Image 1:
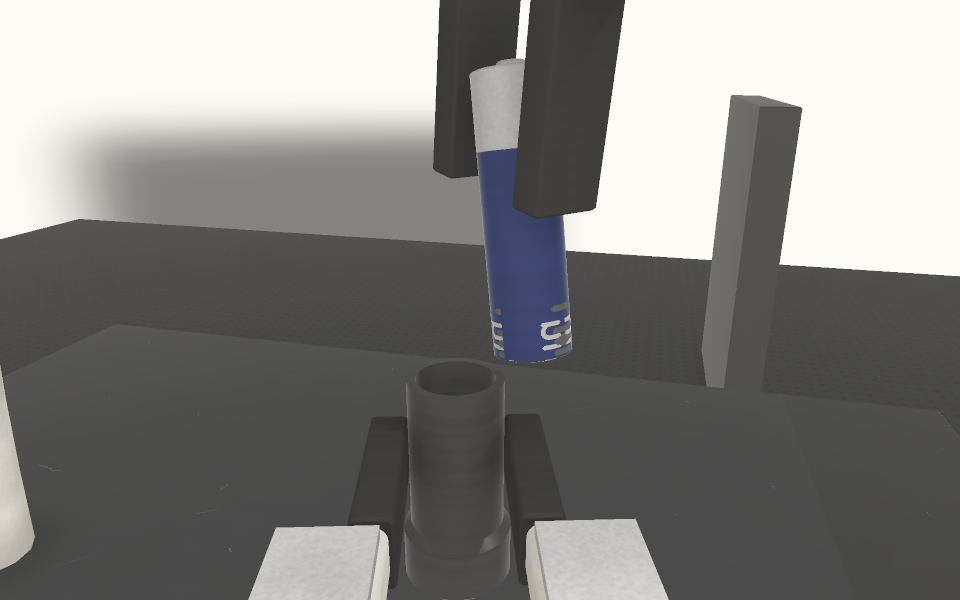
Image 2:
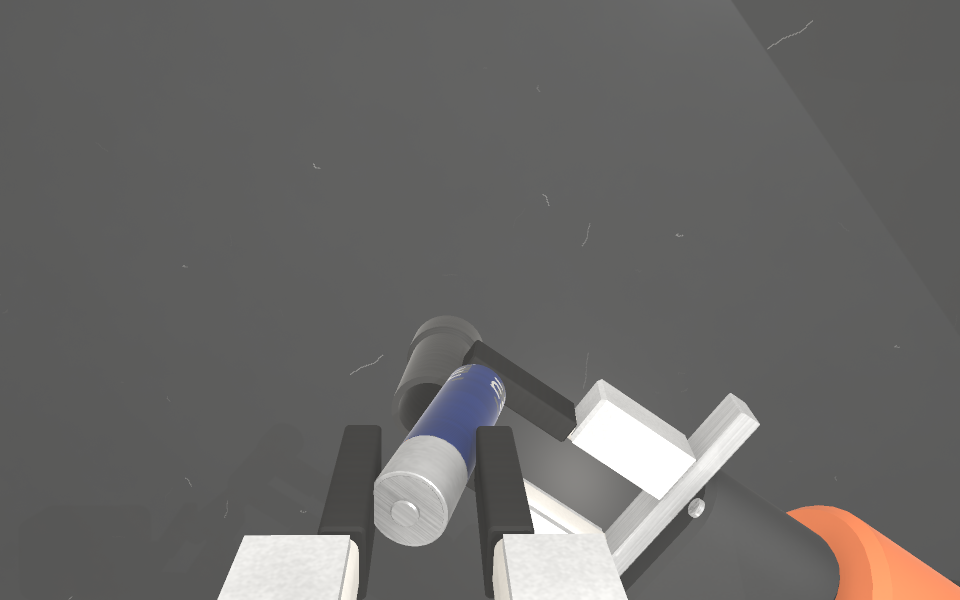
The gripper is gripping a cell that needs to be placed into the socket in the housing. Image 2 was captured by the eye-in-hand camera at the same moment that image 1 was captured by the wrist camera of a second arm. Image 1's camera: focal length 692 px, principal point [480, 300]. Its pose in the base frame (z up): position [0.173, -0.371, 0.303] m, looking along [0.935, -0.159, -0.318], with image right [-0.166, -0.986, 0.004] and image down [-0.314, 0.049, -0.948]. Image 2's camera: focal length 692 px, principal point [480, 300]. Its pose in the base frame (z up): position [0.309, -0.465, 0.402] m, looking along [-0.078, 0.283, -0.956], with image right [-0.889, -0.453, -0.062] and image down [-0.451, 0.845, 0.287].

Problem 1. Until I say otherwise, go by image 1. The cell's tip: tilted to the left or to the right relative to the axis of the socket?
Right
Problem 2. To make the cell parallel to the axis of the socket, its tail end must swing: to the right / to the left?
Right
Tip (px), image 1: [533, 352]
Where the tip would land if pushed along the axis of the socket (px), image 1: [532, 387]
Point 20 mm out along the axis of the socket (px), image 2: [417, 451]
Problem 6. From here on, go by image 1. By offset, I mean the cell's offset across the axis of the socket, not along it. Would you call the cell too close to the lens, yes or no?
Yes
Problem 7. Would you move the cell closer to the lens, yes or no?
No
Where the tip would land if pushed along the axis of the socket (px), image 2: [478, 379]
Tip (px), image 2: [476, 392]
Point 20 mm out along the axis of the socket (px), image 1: [454, 278]
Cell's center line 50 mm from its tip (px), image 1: [511, 68]
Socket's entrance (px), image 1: [455, 377]
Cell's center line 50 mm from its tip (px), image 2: [406, 510]
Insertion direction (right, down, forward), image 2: [0.06, -0.29, 0.95]
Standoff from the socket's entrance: 7.1 mm
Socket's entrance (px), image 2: [429, 411]
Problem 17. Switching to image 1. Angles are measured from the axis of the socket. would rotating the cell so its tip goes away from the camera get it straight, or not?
yes
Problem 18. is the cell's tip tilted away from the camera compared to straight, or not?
no
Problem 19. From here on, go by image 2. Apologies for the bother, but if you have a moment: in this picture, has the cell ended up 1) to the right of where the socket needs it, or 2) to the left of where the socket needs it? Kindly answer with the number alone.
1
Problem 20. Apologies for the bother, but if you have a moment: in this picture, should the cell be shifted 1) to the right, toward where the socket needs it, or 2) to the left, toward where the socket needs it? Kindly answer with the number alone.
2
